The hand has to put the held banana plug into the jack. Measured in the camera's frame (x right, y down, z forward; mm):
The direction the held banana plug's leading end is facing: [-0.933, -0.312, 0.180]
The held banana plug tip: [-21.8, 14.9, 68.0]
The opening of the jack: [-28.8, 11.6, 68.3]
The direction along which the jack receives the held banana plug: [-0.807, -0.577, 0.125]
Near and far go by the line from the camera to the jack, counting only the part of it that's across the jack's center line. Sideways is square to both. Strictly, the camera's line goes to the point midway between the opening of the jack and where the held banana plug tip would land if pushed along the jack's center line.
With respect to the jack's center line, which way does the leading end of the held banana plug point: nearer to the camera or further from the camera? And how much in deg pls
Further, 10°

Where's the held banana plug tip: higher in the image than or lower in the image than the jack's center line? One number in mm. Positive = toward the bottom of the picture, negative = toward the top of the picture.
-1.5

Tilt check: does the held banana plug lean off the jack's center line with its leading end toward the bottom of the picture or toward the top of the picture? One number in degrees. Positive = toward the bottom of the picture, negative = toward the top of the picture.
+14
